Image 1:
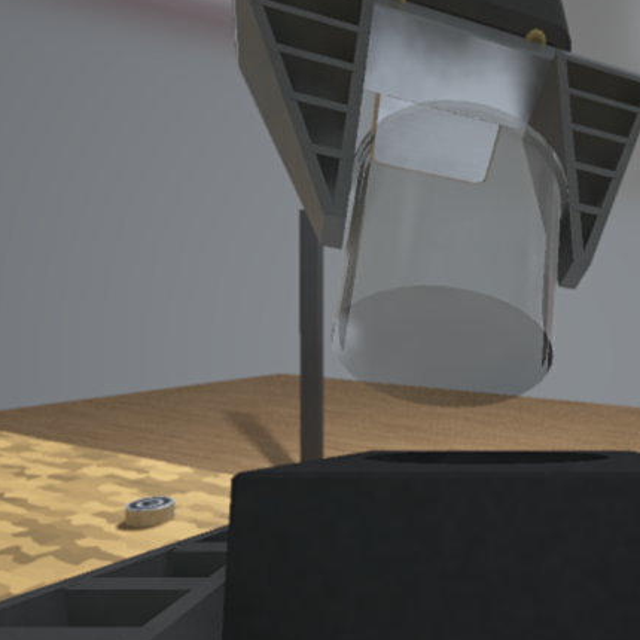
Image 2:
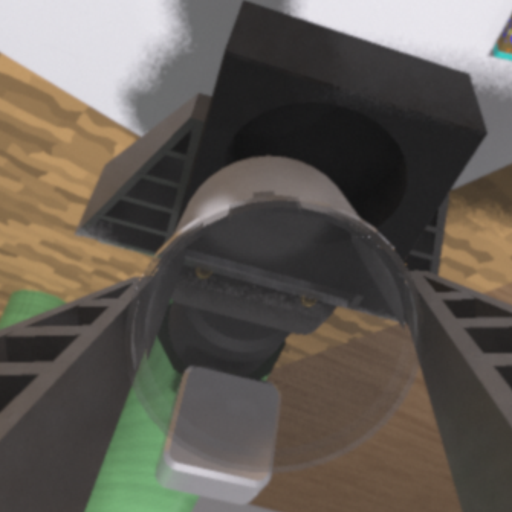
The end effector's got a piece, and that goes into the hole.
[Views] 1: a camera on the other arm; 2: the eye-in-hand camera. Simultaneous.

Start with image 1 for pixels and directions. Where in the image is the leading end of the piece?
(443, 356)
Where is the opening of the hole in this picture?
(488, 456)
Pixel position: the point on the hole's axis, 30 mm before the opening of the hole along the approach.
(489, 285)
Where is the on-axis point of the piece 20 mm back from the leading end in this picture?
(453, 265)
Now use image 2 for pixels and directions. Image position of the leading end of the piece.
(268, 241)
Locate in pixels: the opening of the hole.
(314, 179)
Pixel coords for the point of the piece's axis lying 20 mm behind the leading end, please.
(272, 285)
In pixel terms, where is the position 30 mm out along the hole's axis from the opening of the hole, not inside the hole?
(305, 285)
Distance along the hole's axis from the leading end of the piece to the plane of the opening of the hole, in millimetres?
16.7 mm
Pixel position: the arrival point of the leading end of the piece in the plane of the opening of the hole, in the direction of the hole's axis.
(276, 187)
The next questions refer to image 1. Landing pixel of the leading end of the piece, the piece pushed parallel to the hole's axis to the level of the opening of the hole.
(442, 458)
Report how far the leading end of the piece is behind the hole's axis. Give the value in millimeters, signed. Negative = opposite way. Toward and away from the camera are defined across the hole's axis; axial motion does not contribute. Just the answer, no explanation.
-4.9
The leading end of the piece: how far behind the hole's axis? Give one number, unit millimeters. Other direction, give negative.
-4.9
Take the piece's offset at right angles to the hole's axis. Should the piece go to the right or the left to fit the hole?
It should go to the right.
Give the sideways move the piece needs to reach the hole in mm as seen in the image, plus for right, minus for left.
+7.7 mm
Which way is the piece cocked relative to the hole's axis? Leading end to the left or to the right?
left
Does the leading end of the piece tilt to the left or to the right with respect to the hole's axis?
left
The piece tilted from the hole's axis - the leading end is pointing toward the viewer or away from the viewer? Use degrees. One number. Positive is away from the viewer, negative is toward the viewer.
-26
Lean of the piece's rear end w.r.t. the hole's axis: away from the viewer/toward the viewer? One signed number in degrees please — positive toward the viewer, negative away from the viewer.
-26
